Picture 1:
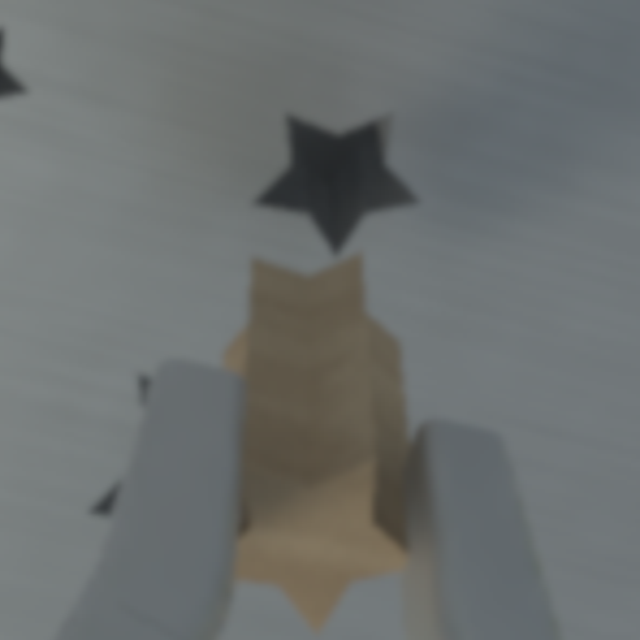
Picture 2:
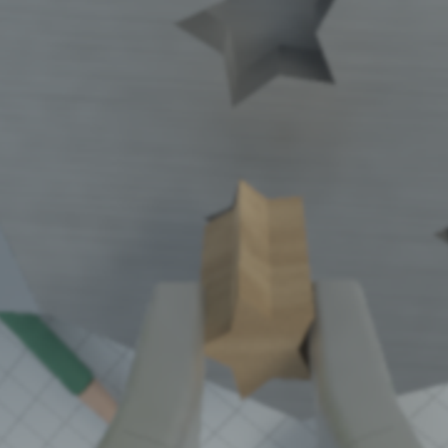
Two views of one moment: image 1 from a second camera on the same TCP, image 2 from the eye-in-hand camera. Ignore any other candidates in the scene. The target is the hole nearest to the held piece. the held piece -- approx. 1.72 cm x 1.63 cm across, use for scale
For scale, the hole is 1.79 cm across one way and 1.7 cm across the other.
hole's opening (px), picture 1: (337, 178)
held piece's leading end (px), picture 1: (310, 320)
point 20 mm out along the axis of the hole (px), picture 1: (351, 287)
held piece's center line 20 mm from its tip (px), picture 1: (311, 455)
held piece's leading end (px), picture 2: (258, 224)
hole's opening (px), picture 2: (253, 221)
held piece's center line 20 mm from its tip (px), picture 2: (259, 300)
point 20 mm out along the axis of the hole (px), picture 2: (249, 289)
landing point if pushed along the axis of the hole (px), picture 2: (260, 182)
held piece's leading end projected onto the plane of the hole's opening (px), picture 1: (304, 243)
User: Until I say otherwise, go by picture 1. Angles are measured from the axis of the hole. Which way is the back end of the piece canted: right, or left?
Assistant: It's canted left.
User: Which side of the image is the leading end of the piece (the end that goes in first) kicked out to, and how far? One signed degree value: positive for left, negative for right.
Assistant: -2.4°
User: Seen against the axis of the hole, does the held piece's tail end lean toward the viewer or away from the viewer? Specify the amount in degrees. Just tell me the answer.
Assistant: 1.0° toward
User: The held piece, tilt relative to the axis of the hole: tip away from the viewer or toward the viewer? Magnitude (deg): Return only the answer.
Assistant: 1.0° away
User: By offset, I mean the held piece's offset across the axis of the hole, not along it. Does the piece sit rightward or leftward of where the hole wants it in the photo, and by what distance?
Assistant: Leftward, 4 mm
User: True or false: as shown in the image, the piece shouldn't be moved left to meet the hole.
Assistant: True
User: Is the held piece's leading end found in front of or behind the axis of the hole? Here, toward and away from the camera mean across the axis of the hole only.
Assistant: behind
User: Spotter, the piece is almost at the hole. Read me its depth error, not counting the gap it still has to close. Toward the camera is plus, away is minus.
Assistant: -7 mm
